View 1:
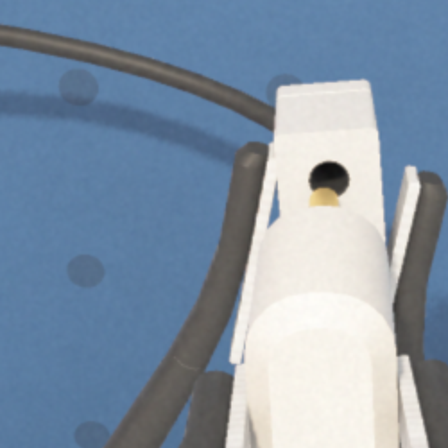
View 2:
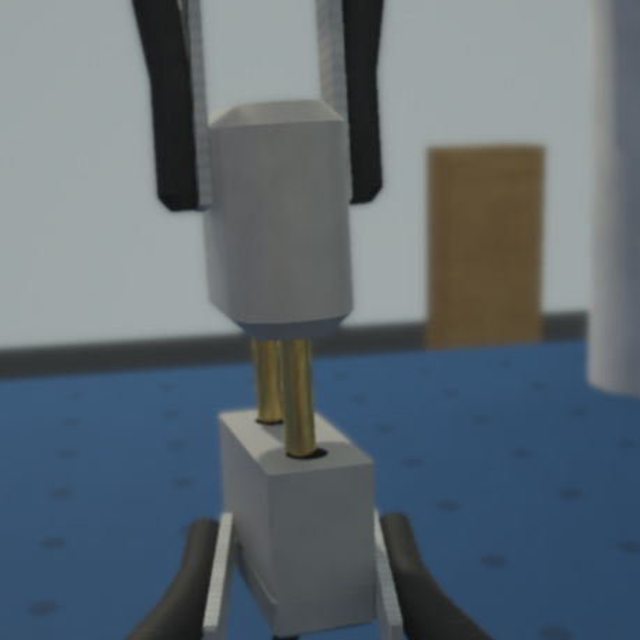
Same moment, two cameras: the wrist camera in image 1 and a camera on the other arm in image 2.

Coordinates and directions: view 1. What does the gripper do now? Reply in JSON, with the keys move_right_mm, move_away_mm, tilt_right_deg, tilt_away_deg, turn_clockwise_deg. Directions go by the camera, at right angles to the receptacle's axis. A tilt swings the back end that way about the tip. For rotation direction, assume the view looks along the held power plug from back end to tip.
{"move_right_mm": 1.2, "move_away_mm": -2.8, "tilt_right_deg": 1, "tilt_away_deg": 0, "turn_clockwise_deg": -2}

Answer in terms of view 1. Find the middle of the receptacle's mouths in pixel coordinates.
[333, 238]

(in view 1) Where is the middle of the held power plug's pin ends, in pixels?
[326, 259]

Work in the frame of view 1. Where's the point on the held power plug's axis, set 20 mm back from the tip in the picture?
[325, 322]

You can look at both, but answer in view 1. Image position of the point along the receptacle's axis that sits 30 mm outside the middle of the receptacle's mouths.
[339, 337]

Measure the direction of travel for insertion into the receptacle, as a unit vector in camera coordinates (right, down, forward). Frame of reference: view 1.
[-0.02, -0.32, 0.95]

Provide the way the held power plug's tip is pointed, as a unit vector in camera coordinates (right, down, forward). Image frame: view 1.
[0.00, -0.31, 0.95]

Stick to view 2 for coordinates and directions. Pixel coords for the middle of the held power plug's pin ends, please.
[285, 434]

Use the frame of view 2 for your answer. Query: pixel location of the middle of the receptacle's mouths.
[289, 435]

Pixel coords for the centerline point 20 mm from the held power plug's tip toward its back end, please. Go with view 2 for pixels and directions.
[276, 301]

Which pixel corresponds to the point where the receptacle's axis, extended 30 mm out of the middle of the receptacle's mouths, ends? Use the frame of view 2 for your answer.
[281, 237]

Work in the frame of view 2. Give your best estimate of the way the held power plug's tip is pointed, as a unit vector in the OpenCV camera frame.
[0.06, 0.98, 0.18]

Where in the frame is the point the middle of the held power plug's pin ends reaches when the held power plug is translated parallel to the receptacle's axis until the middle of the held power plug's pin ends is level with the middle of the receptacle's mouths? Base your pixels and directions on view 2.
[285, 441]

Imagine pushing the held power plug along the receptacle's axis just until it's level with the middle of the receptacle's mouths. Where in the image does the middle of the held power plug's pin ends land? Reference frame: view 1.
[326, 256]
